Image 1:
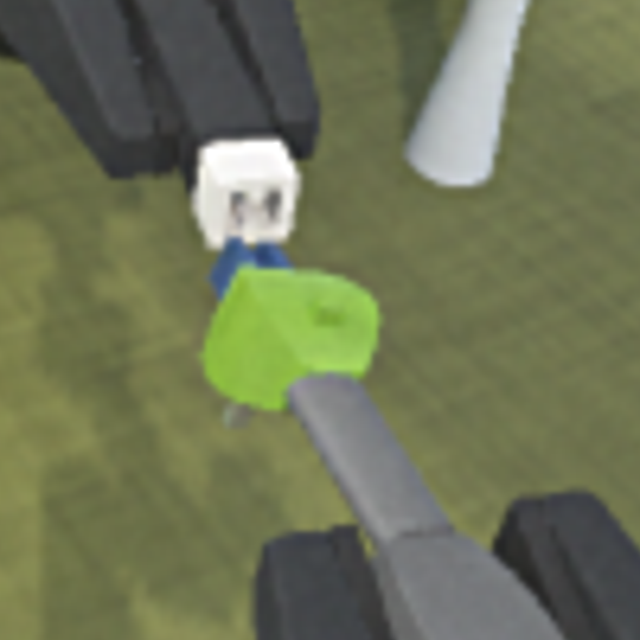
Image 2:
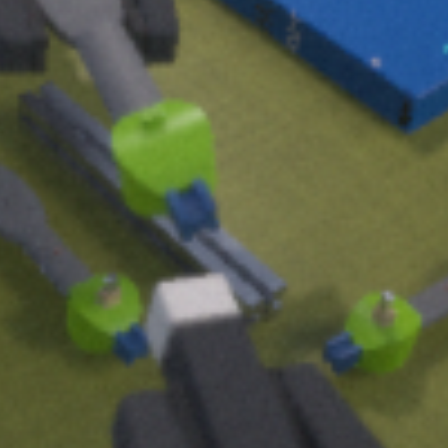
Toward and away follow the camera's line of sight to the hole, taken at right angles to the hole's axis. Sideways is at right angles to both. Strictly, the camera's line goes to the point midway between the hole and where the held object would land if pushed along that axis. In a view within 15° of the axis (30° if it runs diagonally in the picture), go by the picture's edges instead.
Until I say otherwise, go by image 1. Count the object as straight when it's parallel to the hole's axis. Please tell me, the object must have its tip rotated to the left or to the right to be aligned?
To the right.

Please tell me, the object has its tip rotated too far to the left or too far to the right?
Too far to the left.

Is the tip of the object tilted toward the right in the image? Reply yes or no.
no

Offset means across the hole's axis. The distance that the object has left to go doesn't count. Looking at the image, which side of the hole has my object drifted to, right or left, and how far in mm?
Left, 3.1 mm

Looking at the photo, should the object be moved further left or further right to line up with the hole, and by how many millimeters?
Further right, 3.1 mm

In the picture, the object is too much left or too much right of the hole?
Too much left

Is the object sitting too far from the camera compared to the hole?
No

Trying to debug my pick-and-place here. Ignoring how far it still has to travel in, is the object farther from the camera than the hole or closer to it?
Closer
